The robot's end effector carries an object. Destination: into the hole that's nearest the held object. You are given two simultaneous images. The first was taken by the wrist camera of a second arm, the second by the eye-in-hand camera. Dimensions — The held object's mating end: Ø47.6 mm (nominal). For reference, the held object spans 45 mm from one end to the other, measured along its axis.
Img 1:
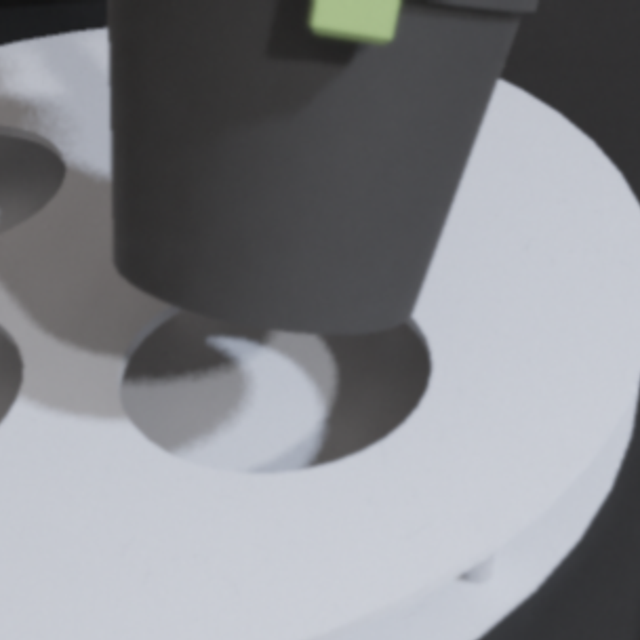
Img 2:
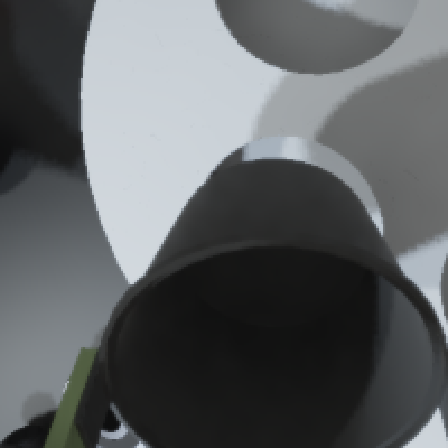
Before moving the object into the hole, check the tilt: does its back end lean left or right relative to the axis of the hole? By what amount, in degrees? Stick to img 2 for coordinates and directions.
Right, 15°
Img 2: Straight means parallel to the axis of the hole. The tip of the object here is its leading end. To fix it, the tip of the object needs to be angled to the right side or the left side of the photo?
It needs to be angled to the right side.
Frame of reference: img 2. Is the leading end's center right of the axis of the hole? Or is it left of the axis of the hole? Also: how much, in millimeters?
Right, 1.6 mm
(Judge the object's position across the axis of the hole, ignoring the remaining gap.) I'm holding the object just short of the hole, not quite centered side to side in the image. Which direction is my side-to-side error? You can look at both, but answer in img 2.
Rightward.
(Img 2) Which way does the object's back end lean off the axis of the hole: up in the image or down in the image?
Down
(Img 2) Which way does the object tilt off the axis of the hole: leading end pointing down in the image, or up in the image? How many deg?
Up, 15°
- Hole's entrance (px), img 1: (273, 364)
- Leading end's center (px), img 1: (265, 278)
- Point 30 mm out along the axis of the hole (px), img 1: (259, 200)
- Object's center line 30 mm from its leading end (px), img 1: (299, 72)
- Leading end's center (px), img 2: (274, 251)
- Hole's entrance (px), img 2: (284, 234)
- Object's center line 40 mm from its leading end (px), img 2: (274, 372)
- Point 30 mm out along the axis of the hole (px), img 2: (249, 269)
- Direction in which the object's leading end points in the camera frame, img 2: [0.04, -0.66, 0.75]
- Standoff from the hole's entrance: 15.6 mm
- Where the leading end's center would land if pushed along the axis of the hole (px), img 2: (290, 234)
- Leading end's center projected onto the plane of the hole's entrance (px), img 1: (272, 358)
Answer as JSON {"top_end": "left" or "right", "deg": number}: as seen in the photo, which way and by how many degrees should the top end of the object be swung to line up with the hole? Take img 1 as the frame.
{"top_end": "left", "deg": 14}
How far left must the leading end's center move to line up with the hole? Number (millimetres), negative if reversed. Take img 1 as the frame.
-0.1
